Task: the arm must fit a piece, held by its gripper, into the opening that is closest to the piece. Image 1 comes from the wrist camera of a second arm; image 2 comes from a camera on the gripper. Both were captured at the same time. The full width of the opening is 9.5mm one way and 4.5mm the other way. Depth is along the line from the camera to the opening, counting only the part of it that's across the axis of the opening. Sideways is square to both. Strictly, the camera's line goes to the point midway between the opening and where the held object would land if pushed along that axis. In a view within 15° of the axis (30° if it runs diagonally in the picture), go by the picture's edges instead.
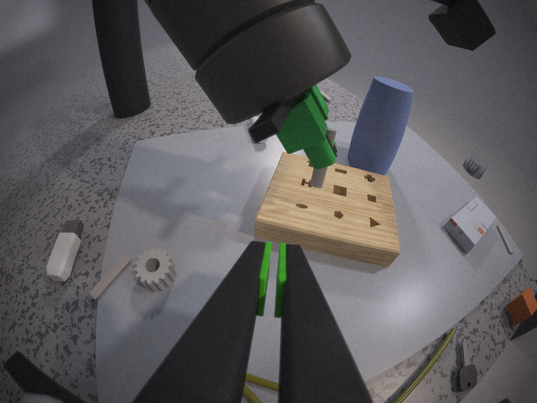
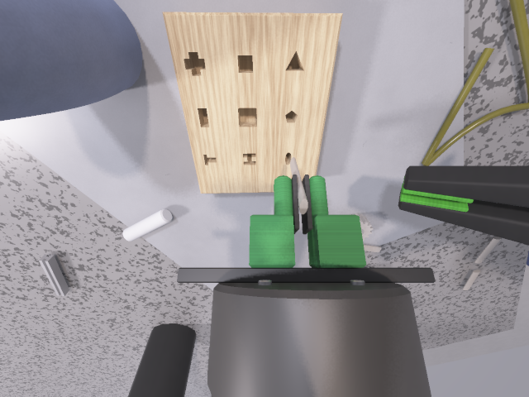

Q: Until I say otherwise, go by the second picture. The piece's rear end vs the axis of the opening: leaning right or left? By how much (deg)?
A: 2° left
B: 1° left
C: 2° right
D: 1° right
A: A
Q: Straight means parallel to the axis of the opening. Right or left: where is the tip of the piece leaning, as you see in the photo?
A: right
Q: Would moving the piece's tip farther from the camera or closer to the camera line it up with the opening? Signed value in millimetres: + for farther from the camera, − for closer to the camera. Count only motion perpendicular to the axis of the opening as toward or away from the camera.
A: +6
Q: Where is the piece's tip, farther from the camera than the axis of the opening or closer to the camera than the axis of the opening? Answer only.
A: closer
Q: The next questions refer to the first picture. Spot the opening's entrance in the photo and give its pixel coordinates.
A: x=301, y=206
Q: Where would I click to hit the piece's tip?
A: x=316, y=185
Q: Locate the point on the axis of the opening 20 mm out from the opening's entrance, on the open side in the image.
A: x=306, y=185
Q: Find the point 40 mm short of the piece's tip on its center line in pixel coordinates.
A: x=328, y=132
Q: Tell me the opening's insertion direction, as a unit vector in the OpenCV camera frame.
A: [-0.05, 0.70, 0.71]
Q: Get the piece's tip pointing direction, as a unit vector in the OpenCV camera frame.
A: [-0.06, 0.73, 0.69]
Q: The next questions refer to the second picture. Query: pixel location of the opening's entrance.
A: x=288, y=158
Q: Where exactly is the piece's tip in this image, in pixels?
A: x=293, y=163
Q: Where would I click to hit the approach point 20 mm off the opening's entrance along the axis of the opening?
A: x=292, y=172
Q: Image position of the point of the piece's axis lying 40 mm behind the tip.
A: x=302, y=203
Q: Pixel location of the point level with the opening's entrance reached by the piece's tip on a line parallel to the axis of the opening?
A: x=288, y=149
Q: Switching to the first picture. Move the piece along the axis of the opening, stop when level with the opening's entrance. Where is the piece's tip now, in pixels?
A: x=310, y=207
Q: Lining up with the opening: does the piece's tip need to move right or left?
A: left
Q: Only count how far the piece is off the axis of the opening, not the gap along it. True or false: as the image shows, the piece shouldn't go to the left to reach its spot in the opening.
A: False
